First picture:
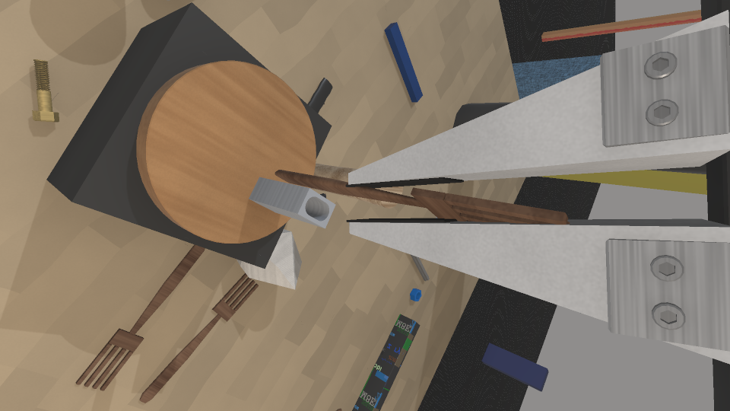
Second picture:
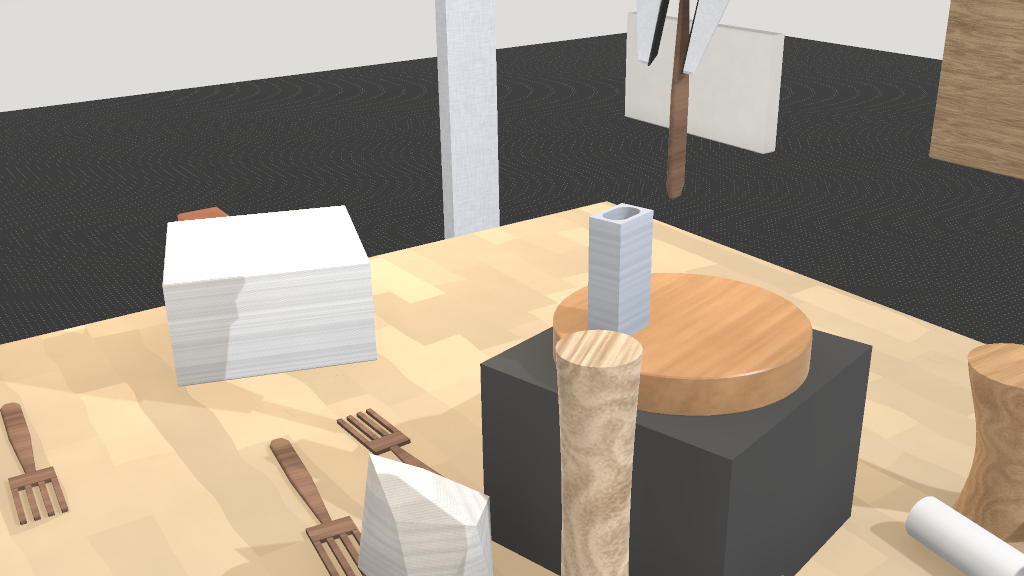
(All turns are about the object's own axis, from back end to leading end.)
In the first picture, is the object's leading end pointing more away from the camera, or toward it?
away

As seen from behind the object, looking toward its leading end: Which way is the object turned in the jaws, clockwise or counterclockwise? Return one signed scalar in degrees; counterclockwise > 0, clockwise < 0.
-24
